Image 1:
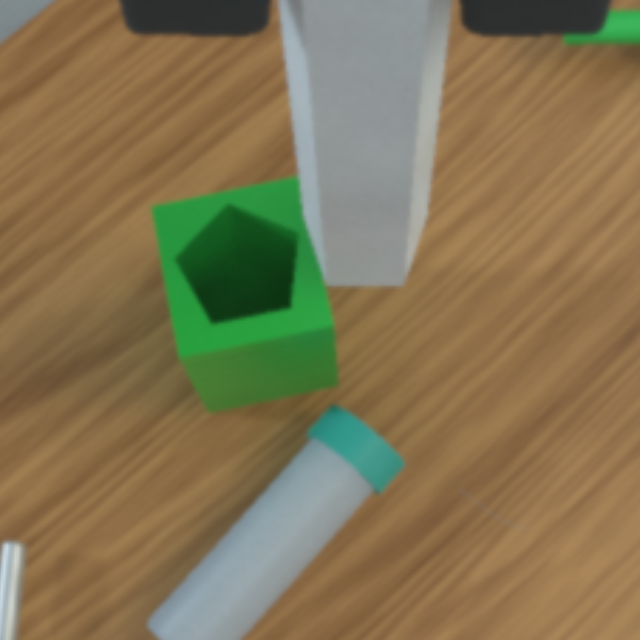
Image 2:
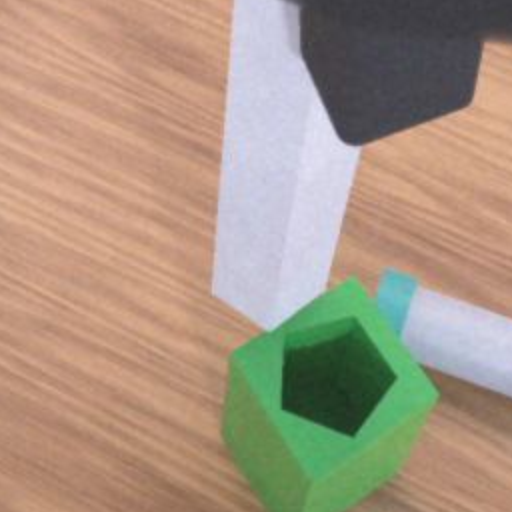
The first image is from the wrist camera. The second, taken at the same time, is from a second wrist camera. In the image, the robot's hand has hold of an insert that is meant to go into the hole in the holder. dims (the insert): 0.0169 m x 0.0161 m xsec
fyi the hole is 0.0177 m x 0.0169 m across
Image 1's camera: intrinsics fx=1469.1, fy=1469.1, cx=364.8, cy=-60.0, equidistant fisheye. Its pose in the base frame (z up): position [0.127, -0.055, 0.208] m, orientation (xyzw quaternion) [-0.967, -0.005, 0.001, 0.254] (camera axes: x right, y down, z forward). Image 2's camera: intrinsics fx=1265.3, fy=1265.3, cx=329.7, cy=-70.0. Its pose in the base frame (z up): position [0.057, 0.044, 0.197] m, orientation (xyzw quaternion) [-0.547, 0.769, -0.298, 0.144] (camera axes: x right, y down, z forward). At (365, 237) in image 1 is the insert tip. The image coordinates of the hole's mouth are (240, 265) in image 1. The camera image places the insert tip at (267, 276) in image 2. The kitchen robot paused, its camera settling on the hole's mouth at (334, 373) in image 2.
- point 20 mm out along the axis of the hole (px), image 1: (228, 218)
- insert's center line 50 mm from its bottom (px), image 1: (365, 93)
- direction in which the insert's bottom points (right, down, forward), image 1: [0.00, 0.49, 0.87]
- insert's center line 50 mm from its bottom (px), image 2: (294, 108)
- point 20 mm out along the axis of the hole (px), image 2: (350, 322)
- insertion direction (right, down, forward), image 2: [-0.10, 0.62, 0.78]
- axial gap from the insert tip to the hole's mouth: 0.2 mm
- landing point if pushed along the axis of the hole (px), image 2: (267, 276)
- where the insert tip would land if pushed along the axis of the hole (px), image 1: (365, 237)
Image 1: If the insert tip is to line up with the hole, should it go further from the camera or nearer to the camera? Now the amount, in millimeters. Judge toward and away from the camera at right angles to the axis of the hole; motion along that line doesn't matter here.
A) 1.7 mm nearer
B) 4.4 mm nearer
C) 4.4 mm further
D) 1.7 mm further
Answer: A
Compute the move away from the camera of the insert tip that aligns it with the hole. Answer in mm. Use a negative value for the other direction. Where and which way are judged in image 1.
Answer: -1.7
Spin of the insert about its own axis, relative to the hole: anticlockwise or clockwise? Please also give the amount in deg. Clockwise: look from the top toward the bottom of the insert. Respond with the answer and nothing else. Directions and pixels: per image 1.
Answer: clockwise, 13°
